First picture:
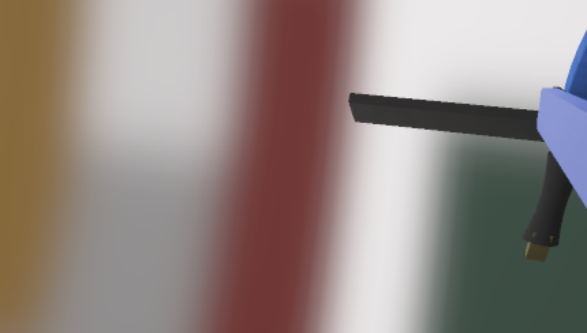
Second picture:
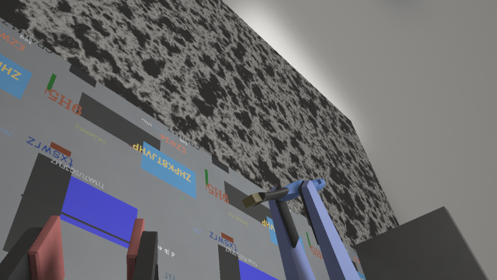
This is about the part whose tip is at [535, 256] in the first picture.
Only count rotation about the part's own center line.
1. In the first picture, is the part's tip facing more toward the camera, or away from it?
Away
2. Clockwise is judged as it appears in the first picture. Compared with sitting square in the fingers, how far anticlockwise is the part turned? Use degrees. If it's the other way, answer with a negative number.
-18
